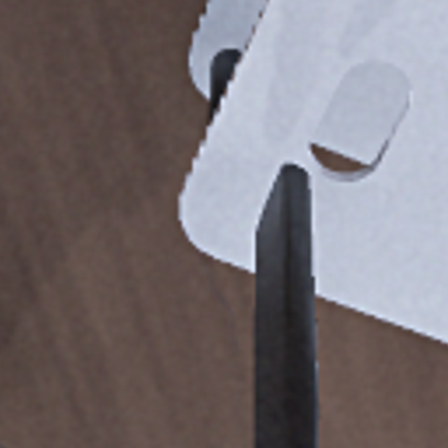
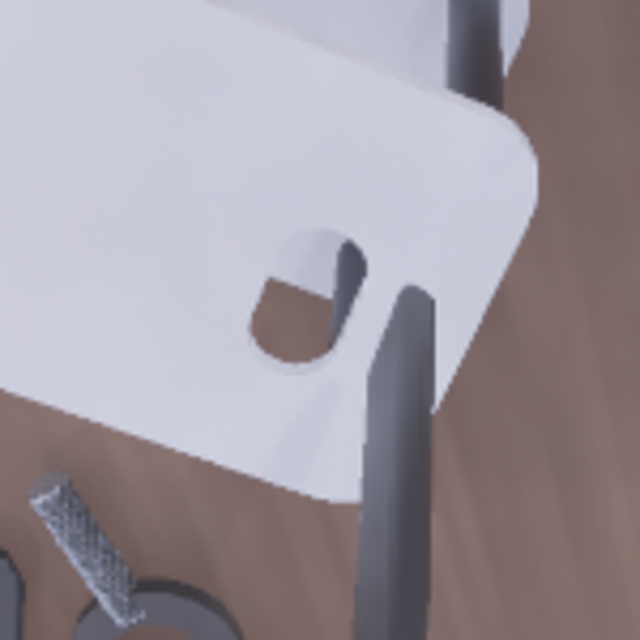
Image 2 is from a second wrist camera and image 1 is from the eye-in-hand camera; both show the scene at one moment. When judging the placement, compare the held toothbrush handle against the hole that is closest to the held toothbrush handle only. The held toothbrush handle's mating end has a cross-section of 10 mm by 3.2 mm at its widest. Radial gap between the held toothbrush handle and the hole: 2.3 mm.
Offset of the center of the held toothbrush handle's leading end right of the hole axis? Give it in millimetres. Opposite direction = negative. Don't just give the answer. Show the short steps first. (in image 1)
Leading end at (281, 187), hole at (360, 122)
Gap along the axis ≈ 7.5 mm
Pushed straight in, it lands at (281, 150)
Its miss has a component of 80.3 px left
Scale that way ≈ 9.39 px/mm
Offset = 80.3 / 9.39 = 8.6 mm
Answer: -8.6
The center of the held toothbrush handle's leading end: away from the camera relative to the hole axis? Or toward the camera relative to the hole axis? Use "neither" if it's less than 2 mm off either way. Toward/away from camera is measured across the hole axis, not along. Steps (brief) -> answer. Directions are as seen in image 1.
Image 1: leading end at (281, 187), hole at (360, 122)
Image 2: leading end at (402, 315), hole at (307, 303)
Let g be the gap along the axis, d the offset away from image 1's camera, and s the offset to the right in image 1
s ≈ -8.6 mm
In image 1 it looks 5.7 mm out along the axis: 0.48 g + 0.88 d + 0.04 s = 5.7
In image 2 it looks 0.0 mm out along the axis: 0.51 g - 0.84 d + 0.18 s = 0.0
Solving: g = 7.6 mm, d = 2.7 mm
Answer: away
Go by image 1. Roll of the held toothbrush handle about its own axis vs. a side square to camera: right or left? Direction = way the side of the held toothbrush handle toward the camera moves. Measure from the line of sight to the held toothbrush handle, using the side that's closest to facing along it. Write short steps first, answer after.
Across its leading end, its midline runs from (273, 184) to (290, 190)
Square to the camera, that would run from (272, 187) to (291, 187)
So it's rolled about 22° right
Answer: right
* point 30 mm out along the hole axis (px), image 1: (373, 280)
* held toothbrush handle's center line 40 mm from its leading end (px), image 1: (286, 424)
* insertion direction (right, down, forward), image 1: [-0.01, -0.68, 0.73]
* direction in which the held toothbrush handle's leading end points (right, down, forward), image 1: [-0.01, -0.68, 0.73]
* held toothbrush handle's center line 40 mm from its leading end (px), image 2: (390, 618)
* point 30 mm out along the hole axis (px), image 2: (286, 509)
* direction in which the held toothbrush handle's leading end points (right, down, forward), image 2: [-0.01, -0.68, 0.73]
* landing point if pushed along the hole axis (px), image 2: (404, 268)
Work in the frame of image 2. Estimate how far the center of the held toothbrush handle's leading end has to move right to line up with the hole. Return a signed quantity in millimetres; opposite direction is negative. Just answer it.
-8.0
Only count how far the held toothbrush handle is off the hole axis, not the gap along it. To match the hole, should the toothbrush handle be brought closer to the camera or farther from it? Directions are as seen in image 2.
Farther
